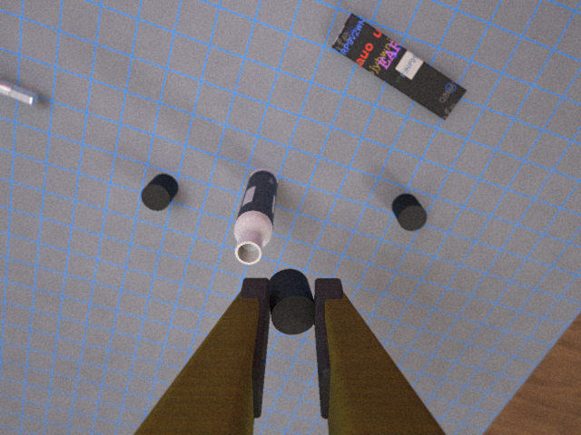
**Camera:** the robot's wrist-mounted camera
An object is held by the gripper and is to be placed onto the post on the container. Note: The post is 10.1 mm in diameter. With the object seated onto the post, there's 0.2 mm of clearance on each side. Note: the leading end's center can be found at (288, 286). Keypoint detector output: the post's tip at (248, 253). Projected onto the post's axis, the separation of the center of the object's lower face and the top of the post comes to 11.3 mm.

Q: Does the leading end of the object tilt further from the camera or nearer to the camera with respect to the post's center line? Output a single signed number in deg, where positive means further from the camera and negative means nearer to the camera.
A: 4

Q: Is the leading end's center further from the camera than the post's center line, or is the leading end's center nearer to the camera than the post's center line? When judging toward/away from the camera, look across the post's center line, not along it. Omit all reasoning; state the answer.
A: Further

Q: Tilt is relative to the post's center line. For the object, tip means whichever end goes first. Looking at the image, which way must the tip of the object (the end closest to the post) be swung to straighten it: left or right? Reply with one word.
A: right

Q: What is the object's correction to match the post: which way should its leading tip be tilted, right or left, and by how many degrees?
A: Right, 7 degrees

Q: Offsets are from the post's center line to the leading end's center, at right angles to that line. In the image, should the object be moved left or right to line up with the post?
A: Left

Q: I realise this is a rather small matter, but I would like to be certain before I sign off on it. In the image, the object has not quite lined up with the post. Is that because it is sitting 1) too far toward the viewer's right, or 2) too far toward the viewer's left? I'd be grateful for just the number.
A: 1

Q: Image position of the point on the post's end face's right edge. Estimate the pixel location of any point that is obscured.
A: (261, 254)

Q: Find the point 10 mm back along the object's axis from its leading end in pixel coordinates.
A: (291, 302)

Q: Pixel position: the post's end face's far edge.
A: (247, 264)

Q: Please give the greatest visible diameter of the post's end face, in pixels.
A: 27 px

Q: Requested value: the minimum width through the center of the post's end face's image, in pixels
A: 23 px

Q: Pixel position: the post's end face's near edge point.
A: (249, 241)

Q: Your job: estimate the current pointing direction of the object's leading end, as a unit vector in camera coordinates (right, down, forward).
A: [-0.12, -0.37, 0.92]

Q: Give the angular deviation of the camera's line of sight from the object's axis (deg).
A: 32°

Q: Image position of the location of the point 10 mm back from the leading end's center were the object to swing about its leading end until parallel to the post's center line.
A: (287, 303)

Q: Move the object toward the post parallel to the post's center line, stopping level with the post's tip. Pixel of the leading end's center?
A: (288, 269)

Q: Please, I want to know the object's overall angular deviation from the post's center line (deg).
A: 8°
